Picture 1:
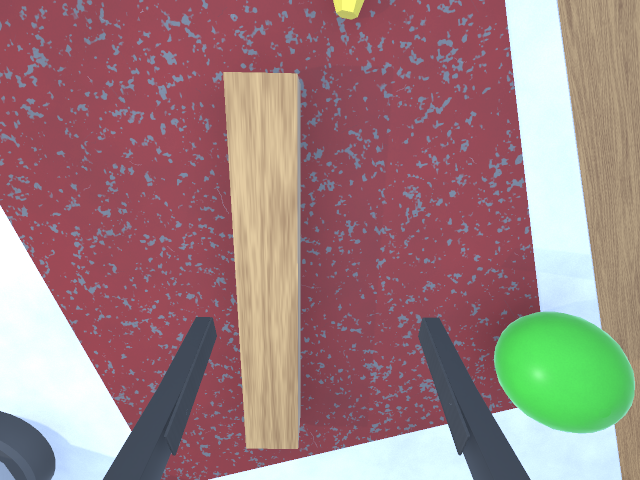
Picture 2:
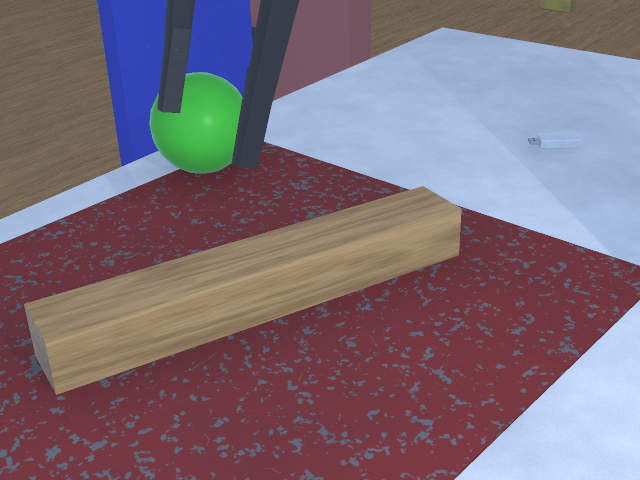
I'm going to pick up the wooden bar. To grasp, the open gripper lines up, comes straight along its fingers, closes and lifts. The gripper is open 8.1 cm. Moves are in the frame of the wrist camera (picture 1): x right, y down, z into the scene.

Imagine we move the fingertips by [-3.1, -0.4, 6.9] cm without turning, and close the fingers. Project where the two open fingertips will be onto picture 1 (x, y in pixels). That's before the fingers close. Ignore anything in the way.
[201, 289] and [334, 289]

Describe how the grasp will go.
It's held firmly, and lifts cleanly.

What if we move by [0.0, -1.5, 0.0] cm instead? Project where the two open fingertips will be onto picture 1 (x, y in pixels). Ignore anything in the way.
[215, 288] and [420, 289]

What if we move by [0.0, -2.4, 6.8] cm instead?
[251, 257] and [385, 257]

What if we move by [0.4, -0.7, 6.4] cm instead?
[256, 285] and [393, 285]

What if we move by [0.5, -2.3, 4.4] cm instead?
[252, 260] and [404, 260]
